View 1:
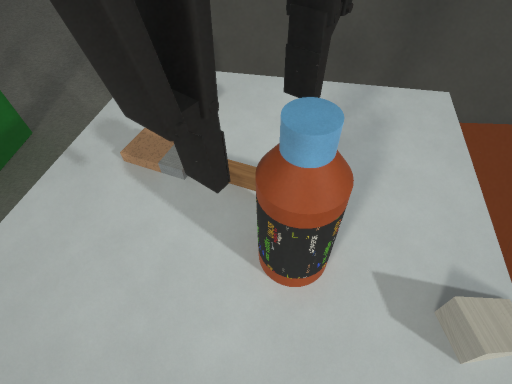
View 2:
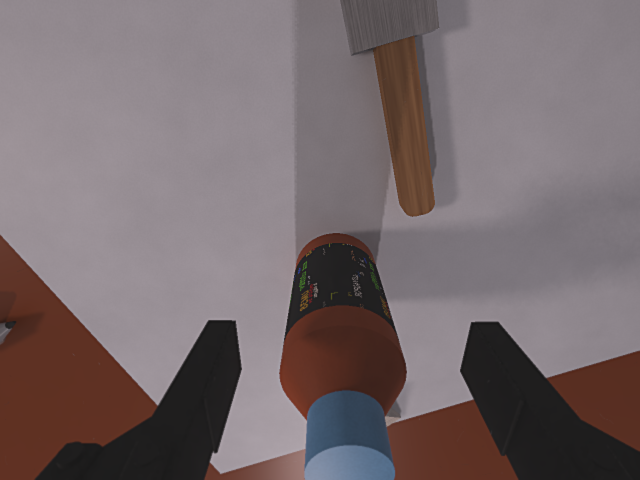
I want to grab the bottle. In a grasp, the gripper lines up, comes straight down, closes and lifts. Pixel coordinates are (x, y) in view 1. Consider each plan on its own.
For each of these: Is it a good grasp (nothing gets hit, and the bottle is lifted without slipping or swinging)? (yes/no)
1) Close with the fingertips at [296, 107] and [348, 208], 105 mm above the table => yes
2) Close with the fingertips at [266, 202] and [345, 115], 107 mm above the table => yes
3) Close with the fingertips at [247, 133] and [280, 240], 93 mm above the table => no
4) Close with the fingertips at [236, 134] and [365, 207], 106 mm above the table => yes
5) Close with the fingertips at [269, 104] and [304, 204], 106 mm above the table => yes
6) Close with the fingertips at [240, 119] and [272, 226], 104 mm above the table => no
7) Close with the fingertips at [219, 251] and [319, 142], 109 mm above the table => no
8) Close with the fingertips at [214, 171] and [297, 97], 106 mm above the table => no
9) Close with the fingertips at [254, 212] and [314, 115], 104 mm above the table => yes
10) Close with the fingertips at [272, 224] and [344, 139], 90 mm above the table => yes
